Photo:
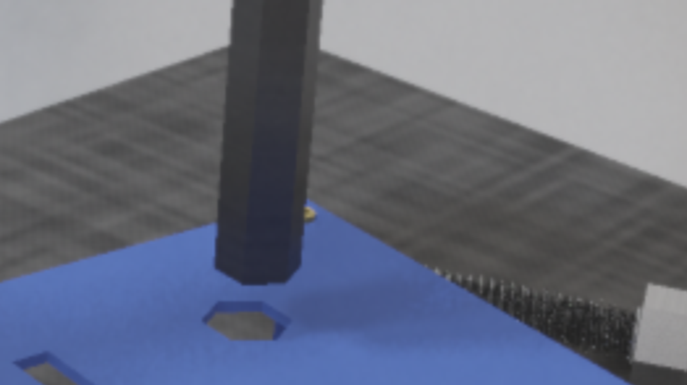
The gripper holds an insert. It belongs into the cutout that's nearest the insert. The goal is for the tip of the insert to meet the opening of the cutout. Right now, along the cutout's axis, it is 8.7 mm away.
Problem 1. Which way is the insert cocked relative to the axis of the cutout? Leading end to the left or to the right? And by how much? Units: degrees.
1° right

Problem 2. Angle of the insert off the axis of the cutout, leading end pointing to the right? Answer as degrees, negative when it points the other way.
+1

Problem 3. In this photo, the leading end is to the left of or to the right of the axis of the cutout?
Right

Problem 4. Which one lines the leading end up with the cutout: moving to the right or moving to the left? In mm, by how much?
0.7 mm left

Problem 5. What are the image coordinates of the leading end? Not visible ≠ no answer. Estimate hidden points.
[257, 269]

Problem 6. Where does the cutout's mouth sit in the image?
[247, 320]

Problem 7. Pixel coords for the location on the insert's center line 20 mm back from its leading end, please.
[267, 133]

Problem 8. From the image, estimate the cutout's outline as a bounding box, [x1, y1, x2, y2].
[202, 301, 290, 340]

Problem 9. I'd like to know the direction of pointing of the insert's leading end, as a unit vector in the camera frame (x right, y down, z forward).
[-0.11, 0.92, 0.37]

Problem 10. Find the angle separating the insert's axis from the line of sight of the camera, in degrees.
65

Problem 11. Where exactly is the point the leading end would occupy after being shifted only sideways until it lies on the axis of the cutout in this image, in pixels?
[252, 264]

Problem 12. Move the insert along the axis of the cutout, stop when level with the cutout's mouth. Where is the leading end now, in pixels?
[251, 324]
